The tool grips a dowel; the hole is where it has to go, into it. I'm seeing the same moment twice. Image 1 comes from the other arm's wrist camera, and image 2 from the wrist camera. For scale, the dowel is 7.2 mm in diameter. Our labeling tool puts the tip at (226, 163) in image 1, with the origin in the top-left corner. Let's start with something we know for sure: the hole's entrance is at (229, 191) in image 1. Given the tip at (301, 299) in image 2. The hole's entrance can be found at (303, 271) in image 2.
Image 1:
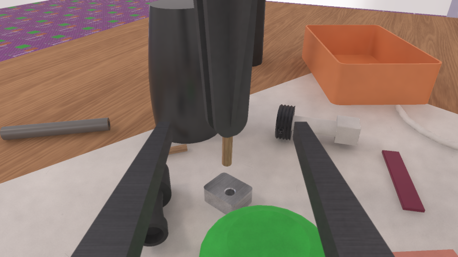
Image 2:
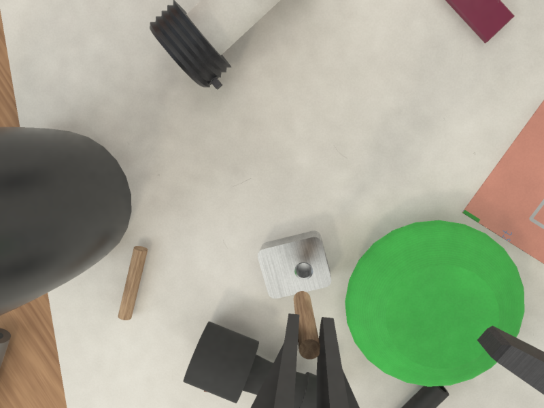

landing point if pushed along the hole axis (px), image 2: (303, 276)
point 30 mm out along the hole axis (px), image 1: (229, 160)
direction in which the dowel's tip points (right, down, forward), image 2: [0.00, -0.18, 0.98]
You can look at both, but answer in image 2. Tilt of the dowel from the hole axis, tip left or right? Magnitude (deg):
5° left
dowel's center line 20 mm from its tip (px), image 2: (305, 320)
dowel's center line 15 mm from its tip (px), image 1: (227, 147)
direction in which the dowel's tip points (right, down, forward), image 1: [-0.04, 0.81, 0.59]
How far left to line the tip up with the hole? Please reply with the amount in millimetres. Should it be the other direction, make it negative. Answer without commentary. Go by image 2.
-0.1
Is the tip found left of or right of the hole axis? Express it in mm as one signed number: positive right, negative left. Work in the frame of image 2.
-0.1
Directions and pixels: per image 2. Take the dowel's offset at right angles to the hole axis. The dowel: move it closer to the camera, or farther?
Closer
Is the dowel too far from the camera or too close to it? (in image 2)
Too far from the camera, by 2.6 mm.
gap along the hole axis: 28.9 mm
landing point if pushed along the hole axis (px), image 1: (227, 192)
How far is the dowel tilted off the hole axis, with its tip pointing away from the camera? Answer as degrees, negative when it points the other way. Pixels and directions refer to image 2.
-1
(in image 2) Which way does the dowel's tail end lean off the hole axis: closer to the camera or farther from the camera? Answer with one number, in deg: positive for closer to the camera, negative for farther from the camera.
-1
